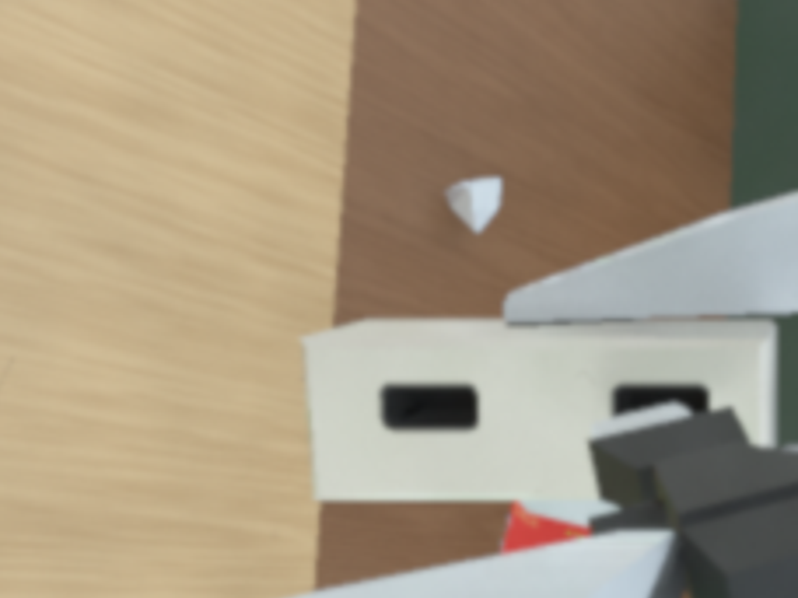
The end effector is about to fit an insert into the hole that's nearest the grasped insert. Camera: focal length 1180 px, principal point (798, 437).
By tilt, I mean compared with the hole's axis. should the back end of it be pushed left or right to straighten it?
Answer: left
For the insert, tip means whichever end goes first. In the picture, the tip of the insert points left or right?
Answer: left
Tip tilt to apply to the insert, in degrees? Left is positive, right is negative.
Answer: -21°
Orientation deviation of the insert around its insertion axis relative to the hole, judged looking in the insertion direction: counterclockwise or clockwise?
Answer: counterclockwise
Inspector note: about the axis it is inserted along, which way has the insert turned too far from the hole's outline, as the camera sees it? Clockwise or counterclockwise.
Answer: counterclockwise
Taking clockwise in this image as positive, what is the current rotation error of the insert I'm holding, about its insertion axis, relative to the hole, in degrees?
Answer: -10°
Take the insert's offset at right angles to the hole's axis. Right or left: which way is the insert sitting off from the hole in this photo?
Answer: left
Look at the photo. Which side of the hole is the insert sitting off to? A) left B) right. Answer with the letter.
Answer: A
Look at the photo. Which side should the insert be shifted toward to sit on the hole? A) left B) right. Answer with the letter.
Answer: B
